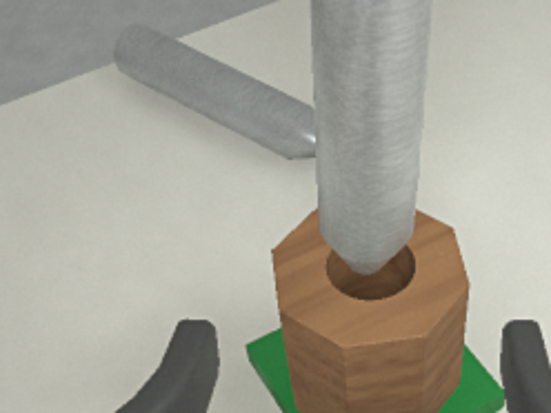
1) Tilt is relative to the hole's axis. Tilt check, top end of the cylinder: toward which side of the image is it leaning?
Right
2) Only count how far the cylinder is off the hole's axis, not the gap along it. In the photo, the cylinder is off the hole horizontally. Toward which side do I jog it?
The right side
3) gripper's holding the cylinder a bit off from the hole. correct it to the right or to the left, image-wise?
to the right
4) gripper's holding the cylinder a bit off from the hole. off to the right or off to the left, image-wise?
to the left
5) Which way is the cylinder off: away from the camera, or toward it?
toward
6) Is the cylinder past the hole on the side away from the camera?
No
